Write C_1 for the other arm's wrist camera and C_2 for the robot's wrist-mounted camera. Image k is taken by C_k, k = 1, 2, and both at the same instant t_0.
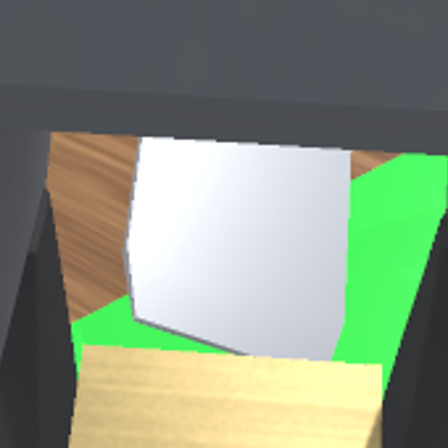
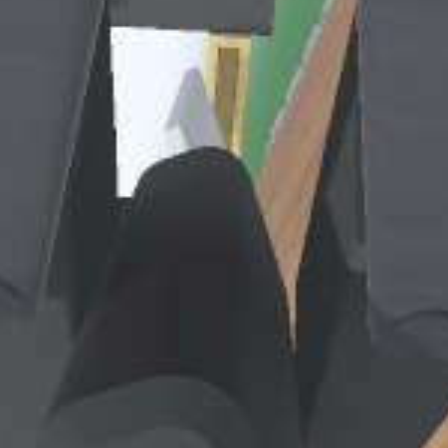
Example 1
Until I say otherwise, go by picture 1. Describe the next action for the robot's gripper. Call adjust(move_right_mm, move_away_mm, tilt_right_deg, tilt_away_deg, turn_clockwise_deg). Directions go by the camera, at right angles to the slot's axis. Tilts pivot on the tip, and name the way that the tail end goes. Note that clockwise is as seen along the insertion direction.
adjust(0.0, -0.3, 0, 0, 23)
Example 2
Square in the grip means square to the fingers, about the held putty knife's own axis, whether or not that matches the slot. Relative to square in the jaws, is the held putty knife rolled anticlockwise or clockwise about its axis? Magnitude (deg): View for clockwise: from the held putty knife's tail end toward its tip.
23° anticlockwise
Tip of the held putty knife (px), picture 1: (232, 351)
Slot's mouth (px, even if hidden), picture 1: (230, 371)
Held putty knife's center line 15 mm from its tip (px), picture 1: (242, 237)
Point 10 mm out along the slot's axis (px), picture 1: (236, 292)
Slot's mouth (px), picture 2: (221, 144)
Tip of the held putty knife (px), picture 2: (223, 148)
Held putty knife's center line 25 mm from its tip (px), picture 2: (218, 189)
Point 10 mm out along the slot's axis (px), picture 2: (220, 158)
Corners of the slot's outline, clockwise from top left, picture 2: (218, 46), (239, 48), (223, 234), (203, 232)
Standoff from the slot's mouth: 3 mm
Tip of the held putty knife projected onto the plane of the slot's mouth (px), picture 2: (223, 144)
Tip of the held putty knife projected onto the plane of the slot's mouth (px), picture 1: (230, 372)
